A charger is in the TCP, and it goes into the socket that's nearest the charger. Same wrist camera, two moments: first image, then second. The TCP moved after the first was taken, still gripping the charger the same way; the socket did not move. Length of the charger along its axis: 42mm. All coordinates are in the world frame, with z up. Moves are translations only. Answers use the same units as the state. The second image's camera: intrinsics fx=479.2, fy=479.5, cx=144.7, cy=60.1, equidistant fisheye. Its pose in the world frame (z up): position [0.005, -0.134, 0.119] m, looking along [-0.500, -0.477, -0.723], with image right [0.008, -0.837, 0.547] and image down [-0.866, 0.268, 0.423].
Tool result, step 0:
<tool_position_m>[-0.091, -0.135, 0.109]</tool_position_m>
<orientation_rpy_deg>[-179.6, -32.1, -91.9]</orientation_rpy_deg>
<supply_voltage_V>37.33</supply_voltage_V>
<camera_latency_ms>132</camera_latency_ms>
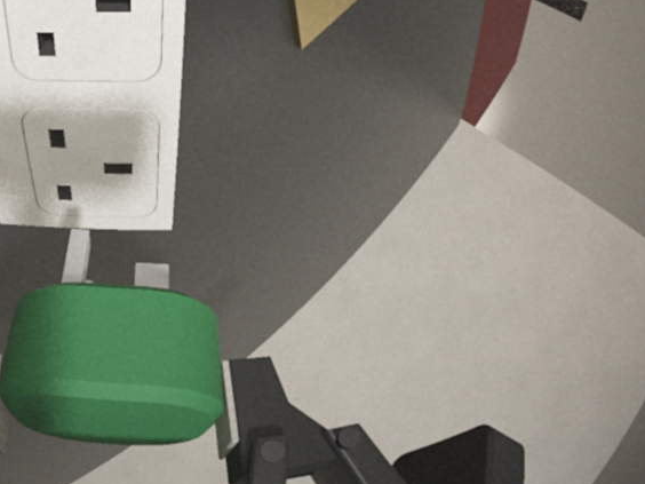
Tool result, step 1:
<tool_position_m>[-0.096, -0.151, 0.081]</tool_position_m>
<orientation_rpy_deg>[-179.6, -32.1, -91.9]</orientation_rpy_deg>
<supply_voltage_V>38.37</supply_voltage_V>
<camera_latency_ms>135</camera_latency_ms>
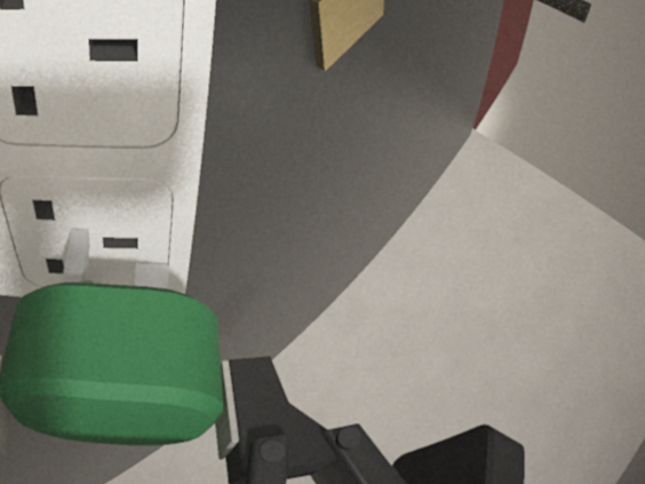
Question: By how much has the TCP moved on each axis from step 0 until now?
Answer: [-0.005, -0.016, -0.028]

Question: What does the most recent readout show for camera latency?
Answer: 135 ms
